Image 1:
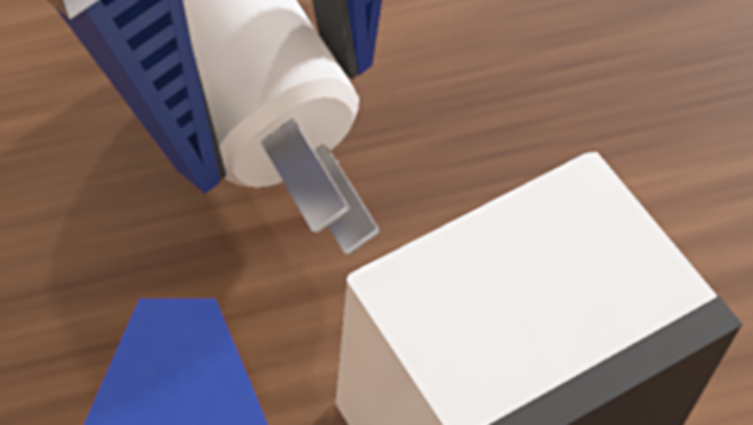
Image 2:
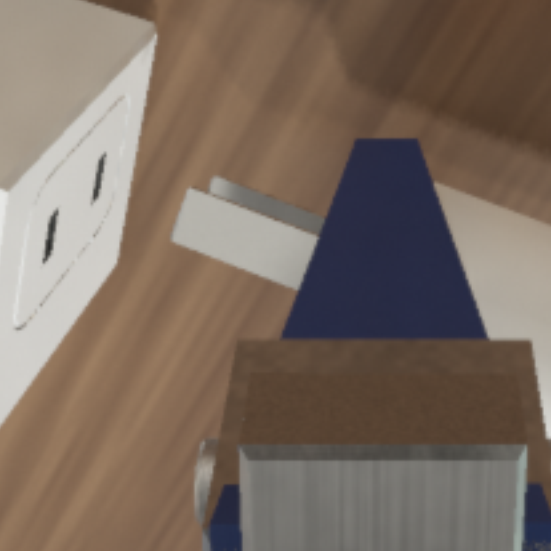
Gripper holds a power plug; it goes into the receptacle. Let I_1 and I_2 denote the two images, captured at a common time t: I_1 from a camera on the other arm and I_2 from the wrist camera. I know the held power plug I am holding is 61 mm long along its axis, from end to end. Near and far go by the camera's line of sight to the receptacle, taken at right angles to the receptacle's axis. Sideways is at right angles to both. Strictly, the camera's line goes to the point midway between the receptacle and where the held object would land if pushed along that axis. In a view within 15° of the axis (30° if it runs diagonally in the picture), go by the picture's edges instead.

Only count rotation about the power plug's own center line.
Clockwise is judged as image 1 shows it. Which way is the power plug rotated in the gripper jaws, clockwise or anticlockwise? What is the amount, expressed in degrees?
27° anticlockwise
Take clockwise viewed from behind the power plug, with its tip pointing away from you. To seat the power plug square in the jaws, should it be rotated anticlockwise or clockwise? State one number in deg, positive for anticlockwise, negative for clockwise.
27
